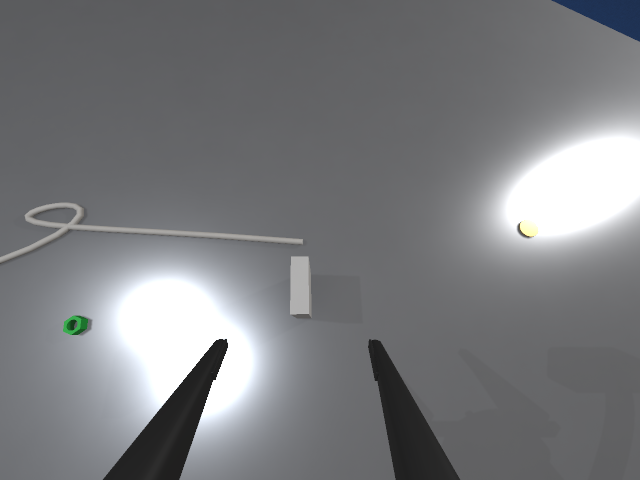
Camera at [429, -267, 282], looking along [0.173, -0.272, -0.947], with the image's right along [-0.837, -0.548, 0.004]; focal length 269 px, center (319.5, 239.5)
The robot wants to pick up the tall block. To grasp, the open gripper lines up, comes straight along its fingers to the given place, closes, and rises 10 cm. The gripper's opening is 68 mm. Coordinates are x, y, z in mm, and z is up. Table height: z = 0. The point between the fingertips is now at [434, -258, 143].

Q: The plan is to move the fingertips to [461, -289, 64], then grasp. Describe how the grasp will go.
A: It's held firmly, and lifts cleanly.

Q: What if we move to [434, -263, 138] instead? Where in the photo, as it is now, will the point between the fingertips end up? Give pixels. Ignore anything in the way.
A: [304, 333]

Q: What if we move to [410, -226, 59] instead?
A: [309, 396]
